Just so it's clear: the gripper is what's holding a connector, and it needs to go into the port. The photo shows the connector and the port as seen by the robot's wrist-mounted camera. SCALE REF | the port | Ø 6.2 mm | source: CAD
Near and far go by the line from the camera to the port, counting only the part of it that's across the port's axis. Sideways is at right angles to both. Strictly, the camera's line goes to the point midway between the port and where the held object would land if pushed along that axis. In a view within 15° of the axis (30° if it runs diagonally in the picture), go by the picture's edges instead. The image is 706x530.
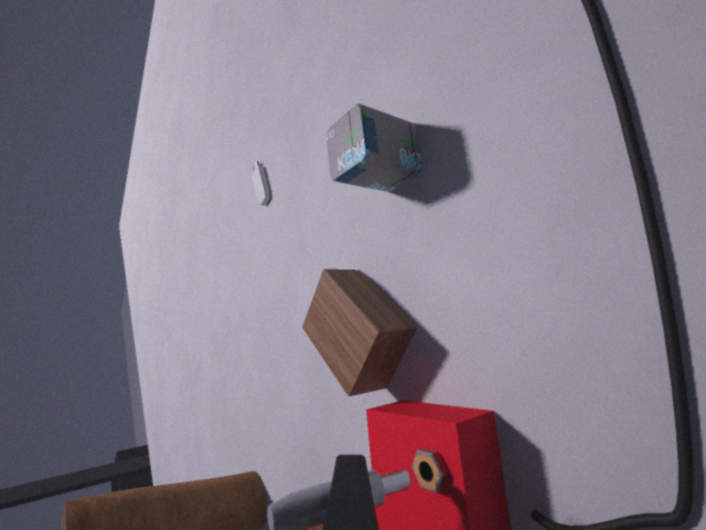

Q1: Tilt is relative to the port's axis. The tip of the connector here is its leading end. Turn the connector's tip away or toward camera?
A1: away

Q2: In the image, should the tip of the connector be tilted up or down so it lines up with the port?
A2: up

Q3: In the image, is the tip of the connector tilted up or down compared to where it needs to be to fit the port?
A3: down
